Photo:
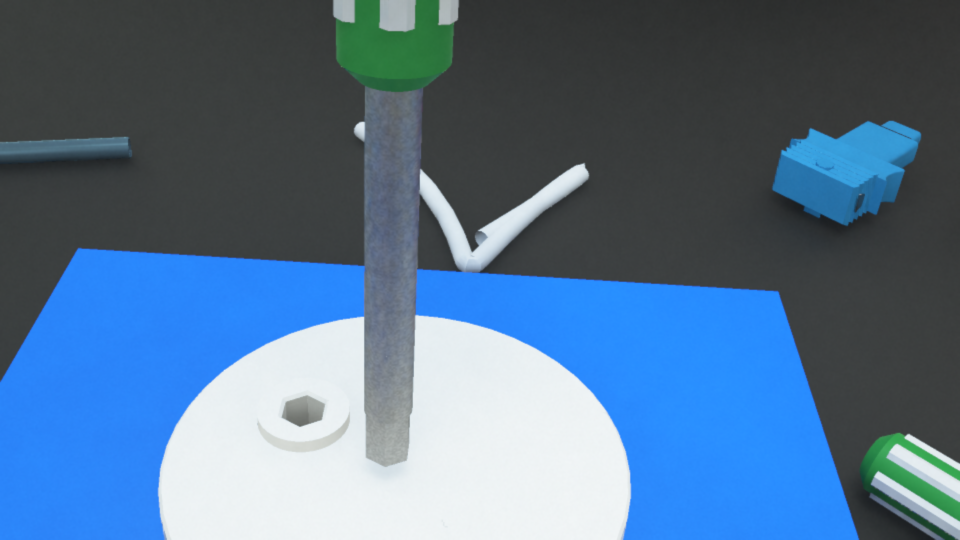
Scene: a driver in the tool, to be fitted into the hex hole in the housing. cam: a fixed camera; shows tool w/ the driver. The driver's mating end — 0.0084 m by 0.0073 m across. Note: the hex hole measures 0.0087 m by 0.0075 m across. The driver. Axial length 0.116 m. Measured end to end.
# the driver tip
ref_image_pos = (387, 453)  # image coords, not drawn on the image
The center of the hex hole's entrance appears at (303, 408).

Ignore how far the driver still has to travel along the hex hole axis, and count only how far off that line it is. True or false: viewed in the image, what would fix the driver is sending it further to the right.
False
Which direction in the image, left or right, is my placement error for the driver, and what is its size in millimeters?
Right, 15 mm
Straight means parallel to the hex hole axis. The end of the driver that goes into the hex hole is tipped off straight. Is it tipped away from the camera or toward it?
toward
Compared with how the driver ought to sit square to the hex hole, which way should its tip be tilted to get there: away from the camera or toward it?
Away from the camera
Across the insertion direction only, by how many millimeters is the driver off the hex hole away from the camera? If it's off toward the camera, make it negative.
-14 mm
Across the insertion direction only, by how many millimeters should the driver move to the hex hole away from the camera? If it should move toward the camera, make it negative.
+14 mm
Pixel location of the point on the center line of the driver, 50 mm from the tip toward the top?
(392, 200)
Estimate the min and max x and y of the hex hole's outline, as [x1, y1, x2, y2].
[281, 393, 324, 423]
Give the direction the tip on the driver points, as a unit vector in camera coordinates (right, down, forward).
[-0.06, 0.86, 0.50]
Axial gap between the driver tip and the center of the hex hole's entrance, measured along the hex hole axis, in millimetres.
1 mm
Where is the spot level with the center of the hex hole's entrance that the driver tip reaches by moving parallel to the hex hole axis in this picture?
(387, 457)
